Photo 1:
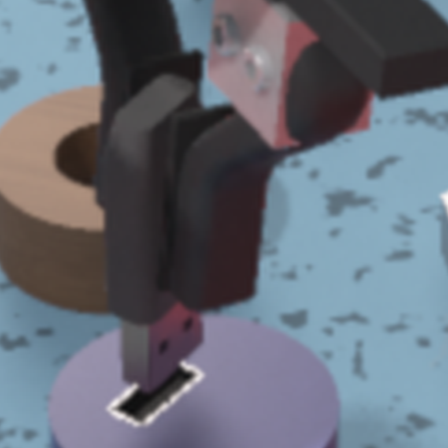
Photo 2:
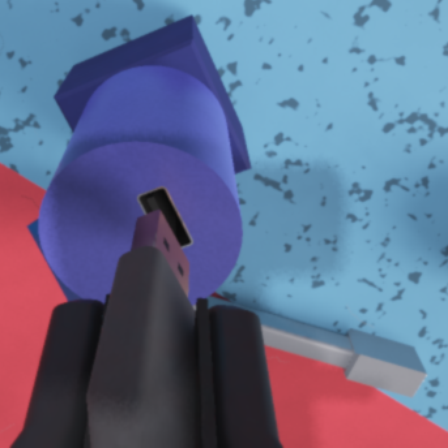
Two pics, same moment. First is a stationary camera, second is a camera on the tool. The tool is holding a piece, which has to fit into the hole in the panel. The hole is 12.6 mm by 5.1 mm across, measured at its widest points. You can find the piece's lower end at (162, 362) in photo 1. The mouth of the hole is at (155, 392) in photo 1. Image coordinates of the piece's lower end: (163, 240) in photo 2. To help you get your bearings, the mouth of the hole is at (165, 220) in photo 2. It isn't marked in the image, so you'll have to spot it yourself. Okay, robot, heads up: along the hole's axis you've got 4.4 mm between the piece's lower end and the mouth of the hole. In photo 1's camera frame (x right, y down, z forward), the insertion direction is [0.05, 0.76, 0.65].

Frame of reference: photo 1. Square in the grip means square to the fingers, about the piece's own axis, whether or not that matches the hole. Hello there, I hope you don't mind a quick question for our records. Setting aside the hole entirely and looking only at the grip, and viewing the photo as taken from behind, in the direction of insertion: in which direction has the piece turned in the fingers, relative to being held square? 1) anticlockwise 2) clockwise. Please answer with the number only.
1
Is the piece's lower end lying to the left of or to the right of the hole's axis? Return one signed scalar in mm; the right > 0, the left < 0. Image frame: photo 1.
1.0
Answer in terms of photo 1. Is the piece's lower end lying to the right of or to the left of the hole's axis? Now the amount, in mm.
1.0 mm right
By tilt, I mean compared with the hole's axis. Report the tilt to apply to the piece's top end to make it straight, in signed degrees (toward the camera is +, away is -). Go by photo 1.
-2°
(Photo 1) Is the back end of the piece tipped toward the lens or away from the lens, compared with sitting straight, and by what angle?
Toward the lens, 2°
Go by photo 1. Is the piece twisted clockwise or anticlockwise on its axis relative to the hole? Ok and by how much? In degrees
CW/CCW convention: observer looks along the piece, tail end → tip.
2° anticlockwise
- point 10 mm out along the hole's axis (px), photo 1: (153, 330)
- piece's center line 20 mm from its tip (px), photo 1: (159, 239)
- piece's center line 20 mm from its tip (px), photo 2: (153, 328)
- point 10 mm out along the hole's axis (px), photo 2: (162, 256)
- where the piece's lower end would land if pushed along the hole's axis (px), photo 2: (164, 225)
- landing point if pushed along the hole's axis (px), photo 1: (163, 389)
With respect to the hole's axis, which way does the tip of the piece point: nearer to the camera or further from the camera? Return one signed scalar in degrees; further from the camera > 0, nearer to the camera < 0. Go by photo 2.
1
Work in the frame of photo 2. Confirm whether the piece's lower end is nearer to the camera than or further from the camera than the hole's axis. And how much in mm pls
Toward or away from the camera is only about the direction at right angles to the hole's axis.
1.1 mm further
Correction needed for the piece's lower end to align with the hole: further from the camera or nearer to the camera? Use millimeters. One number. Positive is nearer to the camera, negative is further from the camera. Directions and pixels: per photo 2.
1.1
